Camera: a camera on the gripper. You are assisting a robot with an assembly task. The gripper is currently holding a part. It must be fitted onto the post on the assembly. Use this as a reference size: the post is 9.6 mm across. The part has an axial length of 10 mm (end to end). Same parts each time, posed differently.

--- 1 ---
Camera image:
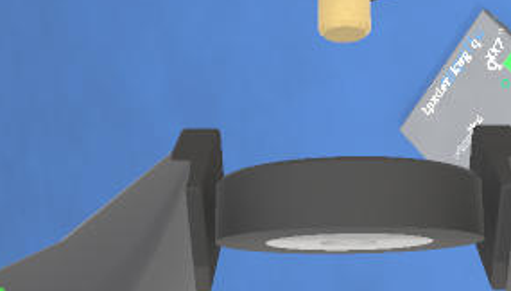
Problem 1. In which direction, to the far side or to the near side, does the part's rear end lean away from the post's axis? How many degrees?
0°
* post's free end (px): (344, 34)

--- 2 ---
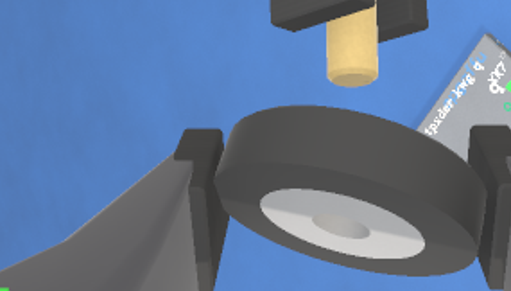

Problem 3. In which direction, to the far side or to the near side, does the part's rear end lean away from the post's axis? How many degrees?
13° to the near side
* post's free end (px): (352, 80)

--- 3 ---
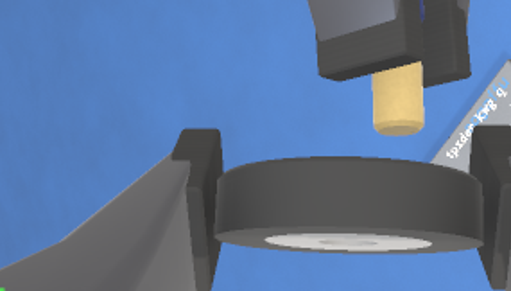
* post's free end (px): (398, 131)

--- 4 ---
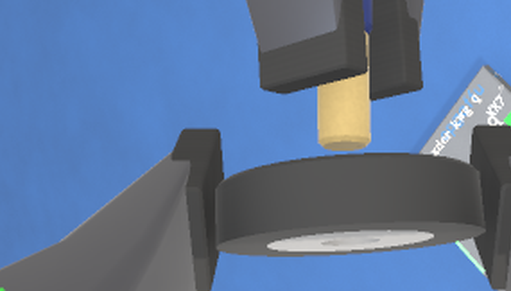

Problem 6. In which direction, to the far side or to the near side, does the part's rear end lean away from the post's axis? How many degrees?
1° to the near side
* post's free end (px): (344, 146)

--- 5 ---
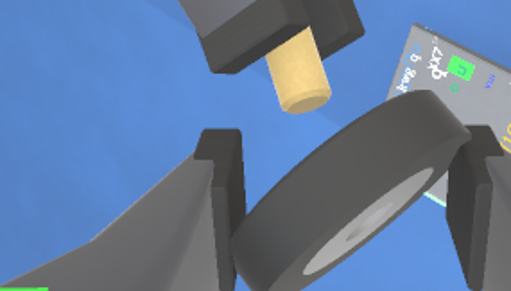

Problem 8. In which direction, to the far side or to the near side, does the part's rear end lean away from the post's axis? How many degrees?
1° to the near side
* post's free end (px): (307, 105)

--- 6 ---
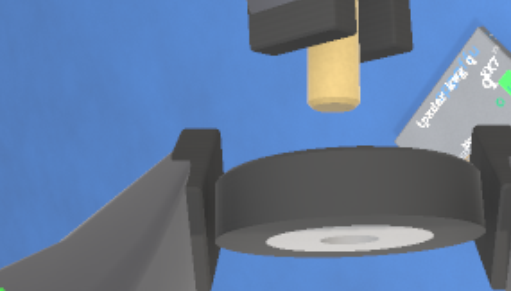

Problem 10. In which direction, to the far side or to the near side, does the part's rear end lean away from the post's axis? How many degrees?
6° to the near side
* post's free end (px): (334, 107)

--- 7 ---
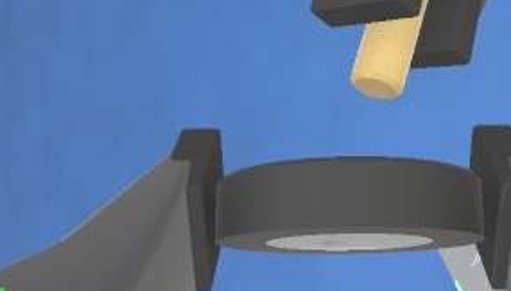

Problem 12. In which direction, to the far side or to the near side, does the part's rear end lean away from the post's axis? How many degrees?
6° to the far side
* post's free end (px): (375, 88)
